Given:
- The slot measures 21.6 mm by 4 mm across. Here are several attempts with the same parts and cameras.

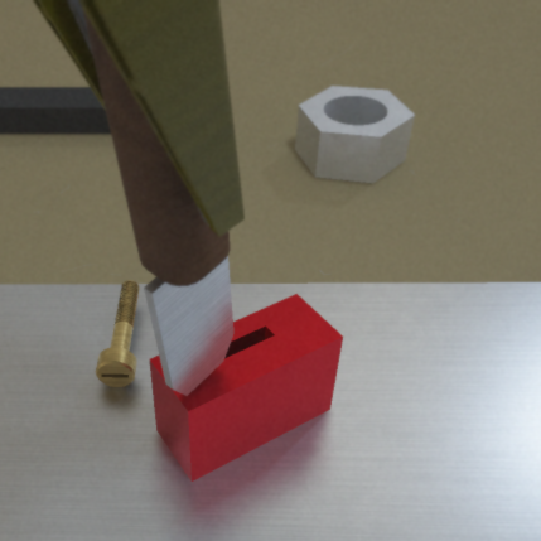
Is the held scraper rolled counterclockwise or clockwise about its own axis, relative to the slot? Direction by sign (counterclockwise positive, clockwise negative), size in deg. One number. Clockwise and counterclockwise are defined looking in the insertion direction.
15
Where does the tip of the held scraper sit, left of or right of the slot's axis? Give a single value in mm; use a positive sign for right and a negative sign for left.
-7.3
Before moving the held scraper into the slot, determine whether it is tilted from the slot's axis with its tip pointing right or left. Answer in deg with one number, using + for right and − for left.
4
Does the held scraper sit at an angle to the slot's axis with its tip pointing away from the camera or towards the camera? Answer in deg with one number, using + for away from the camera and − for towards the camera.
8
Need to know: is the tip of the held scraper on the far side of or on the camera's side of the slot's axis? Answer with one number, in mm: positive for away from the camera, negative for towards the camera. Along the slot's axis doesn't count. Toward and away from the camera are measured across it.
-10.6
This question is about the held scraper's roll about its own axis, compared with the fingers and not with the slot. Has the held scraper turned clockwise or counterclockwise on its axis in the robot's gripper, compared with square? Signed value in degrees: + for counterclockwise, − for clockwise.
15
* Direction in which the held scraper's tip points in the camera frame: [0.13, 0.62, 0.77]

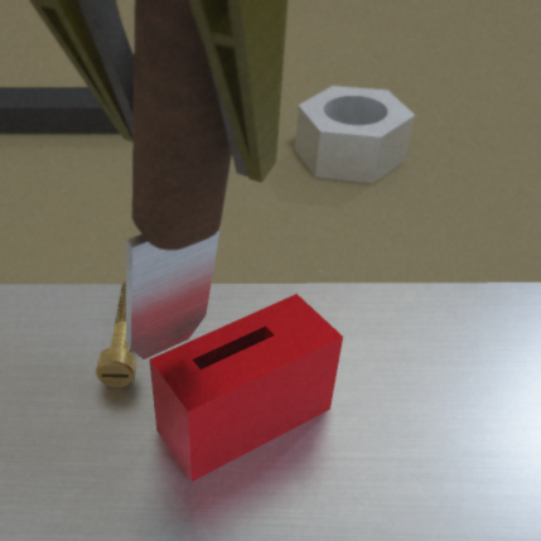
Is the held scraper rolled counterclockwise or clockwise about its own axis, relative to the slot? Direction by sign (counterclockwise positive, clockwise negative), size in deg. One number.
1
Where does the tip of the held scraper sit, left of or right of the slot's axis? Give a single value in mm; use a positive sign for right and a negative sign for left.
-16.6
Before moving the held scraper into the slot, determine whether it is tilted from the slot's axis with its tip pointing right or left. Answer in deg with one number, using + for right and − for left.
-6
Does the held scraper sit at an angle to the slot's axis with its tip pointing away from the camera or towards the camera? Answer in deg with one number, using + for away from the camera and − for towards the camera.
9
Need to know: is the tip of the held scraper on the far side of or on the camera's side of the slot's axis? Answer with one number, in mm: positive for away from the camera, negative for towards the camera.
-3.7
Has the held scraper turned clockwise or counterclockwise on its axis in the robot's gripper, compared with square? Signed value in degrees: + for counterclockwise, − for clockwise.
-25
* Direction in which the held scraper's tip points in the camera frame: [-0.04, 0.61, 0.79]

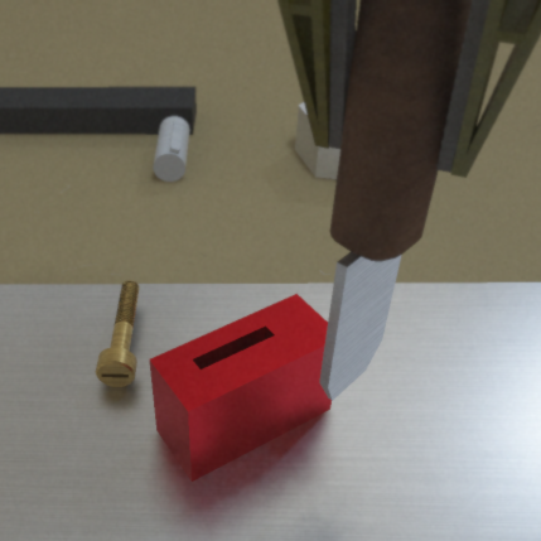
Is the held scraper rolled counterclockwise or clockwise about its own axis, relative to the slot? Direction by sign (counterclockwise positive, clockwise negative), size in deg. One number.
14
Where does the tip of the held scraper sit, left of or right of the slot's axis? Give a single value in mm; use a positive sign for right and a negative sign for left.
27.0
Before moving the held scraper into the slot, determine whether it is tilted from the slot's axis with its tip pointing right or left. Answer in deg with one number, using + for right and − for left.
0
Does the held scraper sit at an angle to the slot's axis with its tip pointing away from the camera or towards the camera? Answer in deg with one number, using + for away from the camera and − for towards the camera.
0
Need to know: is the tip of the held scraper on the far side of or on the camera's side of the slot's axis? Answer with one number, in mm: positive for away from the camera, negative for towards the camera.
-8.2
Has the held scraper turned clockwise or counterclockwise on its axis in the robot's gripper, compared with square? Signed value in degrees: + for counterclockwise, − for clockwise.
-19
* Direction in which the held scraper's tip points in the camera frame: [0.06, 0.73, 0.68]

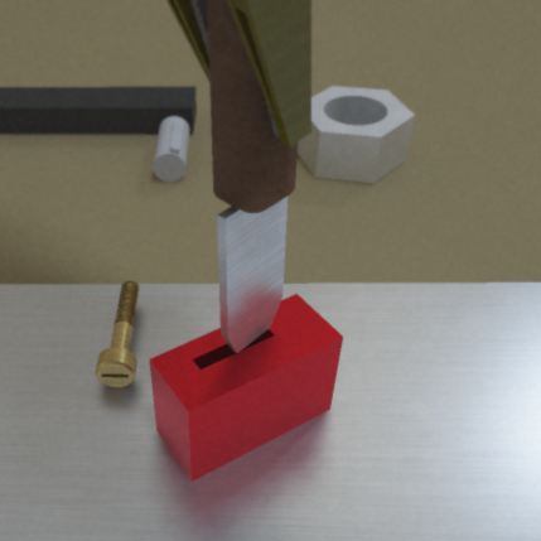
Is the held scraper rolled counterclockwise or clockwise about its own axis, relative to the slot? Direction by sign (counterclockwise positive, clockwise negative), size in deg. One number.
15
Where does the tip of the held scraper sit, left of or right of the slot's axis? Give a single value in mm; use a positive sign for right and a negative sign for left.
4.4
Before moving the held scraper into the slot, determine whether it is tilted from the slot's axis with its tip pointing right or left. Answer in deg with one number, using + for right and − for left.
1
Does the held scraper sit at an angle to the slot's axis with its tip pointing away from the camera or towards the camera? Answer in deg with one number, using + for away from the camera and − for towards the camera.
-2
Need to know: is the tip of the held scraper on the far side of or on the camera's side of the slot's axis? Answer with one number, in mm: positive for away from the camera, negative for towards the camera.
2.8
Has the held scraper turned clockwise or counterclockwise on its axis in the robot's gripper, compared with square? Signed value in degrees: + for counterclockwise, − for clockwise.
15
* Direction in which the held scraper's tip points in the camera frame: [0.08, 0.75, 0.65]

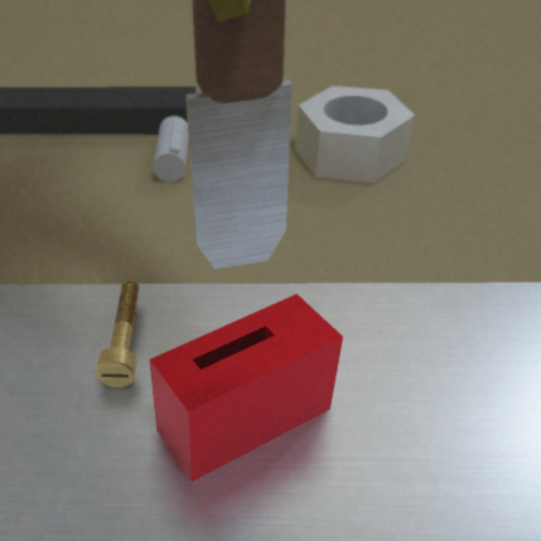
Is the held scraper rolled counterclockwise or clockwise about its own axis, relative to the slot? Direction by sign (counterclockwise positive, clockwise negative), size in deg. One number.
-20
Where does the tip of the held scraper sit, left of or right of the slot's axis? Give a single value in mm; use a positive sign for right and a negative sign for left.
1.1
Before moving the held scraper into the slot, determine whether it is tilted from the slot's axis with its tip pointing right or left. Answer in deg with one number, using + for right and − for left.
2
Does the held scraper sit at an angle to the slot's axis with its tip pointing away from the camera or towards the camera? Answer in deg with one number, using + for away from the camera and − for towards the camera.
-2
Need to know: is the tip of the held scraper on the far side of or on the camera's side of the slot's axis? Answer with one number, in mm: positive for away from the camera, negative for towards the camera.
5.1
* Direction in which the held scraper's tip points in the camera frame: [0.08, 0.76, 0.65]

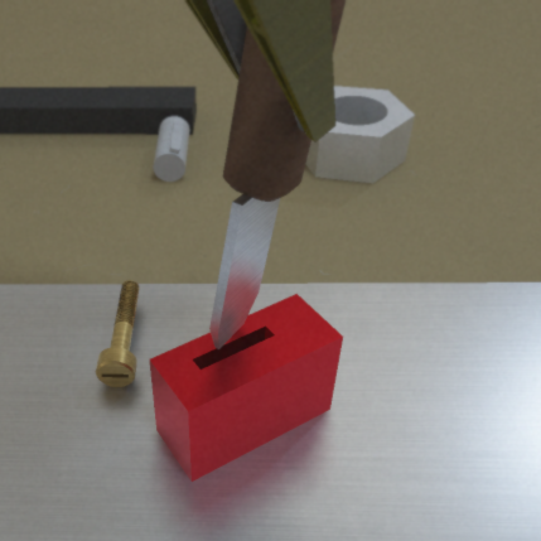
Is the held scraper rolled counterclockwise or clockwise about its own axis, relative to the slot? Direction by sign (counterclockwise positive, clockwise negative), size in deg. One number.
27
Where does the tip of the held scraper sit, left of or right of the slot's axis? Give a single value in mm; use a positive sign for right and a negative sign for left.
-1.0
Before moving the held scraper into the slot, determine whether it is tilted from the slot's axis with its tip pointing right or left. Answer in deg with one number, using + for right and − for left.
-8
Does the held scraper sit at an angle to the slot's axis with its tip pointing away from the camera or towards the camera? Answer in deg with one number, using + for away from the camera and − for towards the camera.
-5
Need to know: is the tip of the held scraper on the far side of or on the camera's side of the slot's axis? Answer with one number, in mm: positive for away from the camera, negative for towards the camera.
1.8
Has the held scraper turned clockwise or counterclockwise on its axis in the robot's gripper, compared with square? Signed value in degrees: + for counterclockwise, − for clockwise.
25
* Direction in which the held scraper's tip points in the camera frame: [-0.09, 0.78, 0.62]

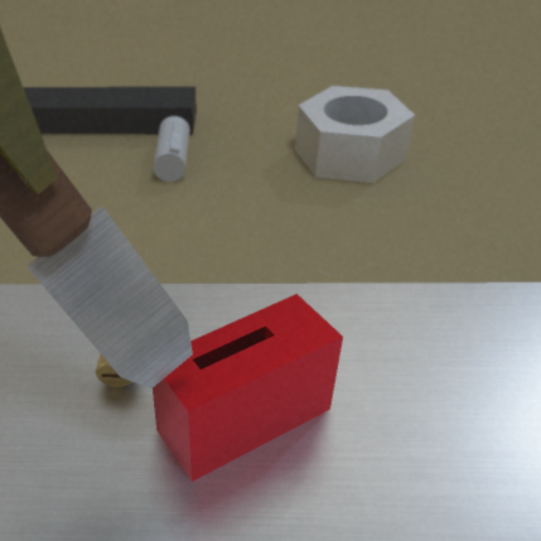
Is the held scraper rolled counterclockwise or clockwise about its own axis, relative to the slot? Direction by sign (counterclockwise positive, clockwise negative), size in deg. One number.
-1
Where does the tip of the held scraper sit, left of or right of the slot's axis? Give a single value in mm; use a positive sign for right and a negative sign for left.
-15.2
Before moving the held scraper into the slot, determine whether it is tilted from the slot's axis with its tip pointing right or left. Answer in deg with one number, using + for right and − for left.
29
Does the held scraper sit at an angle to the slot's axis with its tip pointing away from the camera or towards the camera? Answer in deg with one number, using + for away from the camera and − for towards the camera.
-10
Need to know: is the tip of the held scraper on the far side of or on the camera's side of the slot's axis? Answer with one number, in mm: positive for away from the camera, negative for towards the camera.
-9.4
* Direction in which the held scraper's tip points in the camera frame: [0.54, 0.71, 0.45]

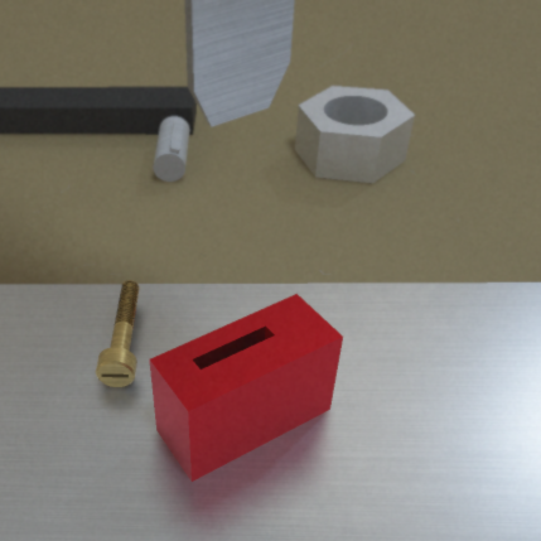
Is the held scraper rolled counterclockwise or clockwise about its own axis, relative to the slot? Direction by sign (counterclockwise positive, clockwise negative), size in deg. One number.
0
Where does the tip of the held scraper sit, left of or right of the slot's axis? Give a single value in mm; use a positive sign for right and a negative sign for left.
0.0
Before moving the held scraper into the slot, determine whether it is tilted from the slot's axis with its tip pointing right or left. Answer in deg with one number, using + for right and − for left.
0
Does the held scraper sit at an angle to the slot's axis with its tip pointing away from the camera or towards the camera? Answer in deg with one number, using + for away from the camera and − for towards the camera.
0
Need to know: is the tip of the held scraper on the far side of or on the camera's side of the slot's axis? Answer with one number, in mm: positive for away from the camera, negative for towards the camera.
0.0
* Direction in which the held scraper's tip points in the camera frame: [0.06, 0.73, 0.68]
